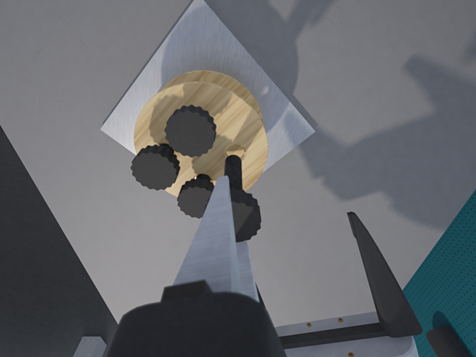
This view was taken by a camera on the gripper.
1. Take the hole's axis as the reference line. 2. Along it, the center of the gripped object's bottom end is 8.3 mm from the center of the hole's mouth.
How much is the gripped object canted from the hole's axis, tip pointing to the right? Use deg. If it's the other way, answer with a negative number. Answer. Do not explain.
-0.8
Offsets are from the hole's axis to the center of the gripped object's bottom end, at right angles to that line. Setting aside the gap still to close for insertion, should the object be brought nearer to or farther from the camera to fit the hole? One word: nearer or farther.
nearer
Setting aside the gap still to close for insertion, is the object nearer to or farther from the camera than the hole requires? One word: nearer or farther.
farther
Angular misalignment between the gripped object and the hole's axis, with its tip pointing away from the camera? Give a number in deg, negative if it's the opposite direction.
0.6
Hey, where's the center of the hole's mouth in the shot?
[235, 153]
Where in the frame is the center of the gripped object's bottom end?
[233, 161]
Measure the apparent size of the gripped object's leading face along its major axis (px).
15
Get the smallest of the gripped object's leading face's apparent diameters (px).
13
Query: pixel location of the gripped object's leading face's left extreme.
[225, 161]
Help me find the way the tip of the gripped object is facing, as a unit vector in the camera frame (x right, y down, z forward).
[-0.01, -0.56, 0.83]
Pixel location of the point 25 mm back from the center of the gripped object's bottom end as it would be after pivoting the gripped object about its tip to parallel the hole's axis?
[232, 176]
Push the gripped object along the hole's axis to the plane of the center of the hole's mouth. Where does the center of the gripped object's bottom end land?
[233, 157]
